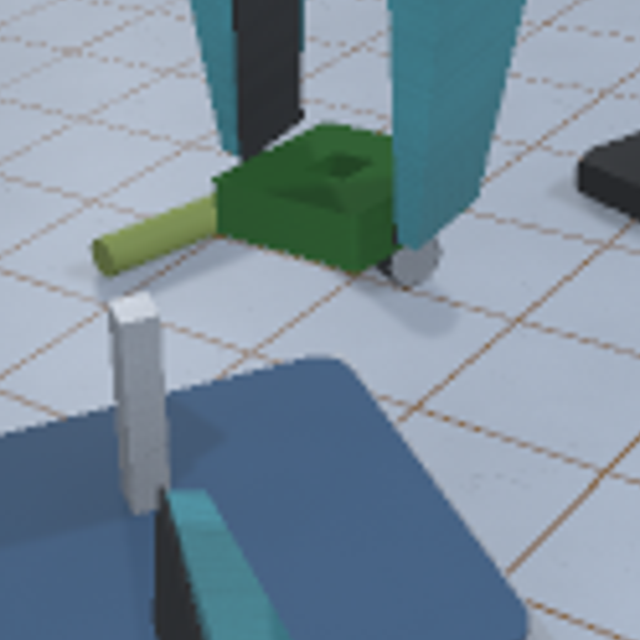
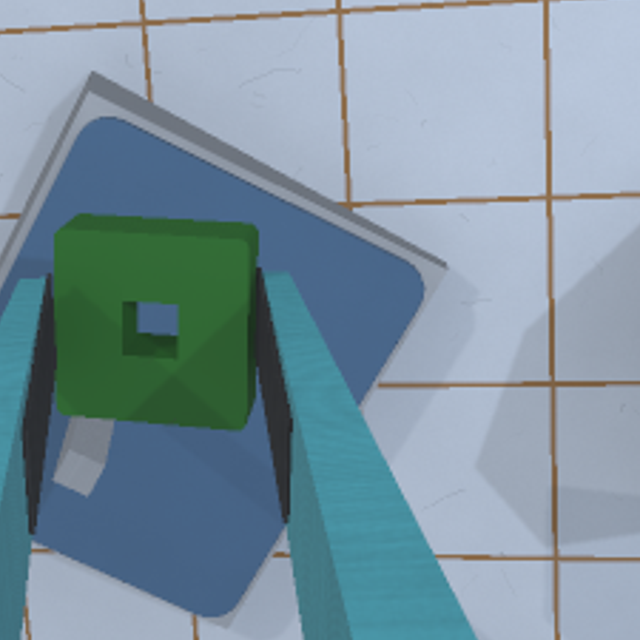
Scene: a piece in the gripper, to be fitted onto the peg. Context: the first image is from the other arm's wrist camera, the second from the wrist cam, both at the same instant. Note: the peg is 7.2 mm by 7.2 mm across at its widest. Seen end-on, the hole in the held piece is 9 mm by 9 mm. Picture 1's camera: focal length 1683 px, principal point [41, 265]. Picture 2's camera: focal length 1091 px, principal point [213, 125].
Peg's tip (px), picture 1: [133, 307]
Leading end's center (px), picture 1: [342, 221]
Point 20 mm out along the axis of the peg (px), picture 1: [127, 208]
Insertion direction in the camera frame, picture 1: [0.08, 0.82, 0.57]
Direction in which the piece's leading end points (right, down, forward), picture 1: [0.13, 0.90, 0.41]
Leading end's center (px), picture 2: [164, 308]
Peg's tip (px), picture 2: [78, 473]
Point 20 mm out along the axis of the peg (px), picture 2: [61, 542]
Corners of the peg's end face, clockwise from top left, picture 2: [69, 449], [105, 465], [88, 496], [52, 480]
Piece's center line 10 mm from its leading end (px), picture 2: [150, 329]
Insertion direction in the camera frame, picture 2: [0.02, -0.25, 0.97]
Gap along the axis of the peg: 6 mm
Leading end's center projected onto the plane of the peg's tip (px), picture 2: [166, 293]
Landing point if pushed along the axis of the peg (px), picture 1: [342, 251]
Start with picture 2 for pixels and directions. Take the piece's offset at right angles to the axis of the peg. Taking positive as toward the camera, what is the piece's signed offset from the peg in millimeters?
+38 mm
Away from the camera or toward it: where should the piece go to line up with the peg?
Away from it
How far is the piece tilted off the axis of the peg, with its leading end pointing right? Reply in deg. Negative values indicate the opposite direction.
10
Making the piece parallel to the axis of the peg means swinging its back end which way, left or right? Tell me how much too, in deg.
Right, 10°
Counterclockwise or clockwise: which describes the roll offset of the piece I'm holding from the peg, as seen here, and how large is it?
Counterclockwise, 27°.
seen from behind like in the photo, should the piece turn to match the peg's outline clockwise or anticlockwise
clockwise
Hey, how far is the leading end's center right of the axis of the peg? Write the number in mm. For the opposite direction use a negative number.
9
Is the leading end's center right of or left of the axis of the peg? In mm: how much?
Right, 9 mm
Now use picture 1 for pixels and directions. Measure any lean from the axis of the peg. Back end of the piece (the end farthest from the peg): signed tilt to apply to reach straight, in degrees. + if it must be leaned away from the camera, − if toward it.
-10°
